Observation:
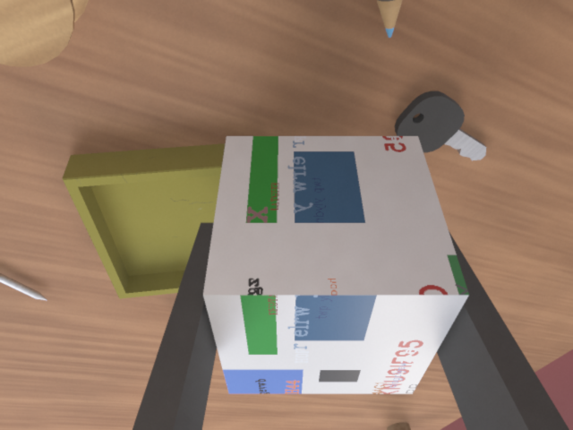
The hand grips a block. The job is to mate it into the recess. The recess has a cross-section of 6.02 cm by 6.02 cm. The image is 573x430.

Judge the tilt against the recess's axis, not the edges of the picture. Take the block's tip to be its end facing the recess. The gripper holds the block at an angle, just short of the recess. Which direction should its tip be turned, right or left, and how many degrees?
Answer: Left, 7.0 degrees

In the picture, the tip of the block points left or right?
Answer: right

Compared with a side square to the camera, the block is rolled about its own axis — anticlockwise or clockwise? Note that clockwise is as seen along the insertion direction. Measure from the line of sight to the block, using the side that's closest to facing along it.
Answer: clockwise

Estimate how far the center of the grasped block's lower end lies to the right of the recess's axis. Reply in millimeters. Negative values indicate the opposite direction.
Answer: 48.4

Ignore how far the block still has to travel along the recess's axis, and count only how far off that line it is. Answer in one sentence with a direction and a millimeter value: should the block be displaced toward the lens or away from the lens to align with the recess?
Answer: It should be displaced 20.8 mm away from the lens.

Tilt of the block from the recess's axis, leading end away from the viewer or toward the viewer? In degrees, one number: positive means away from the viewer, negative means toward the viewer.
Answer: -2.7

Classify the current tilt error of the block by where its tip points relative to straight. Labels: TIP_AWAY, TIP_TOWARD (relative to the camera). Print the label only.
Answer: TIP_TOWARD
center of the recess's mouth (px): (186, 239)
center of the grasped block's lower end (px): (317, 202)
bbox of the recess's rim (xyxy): [77, 172, 267, 293]
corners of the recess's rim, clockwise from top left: (77, 187), (261, 172), (267, 279), (125, 293)
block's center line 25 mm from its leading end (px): (321, 261)
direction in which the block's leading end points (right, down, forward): [0.00, -0.74, 0.67]
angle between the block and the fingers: 18.1°
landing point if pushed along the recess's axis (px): (313, 188)
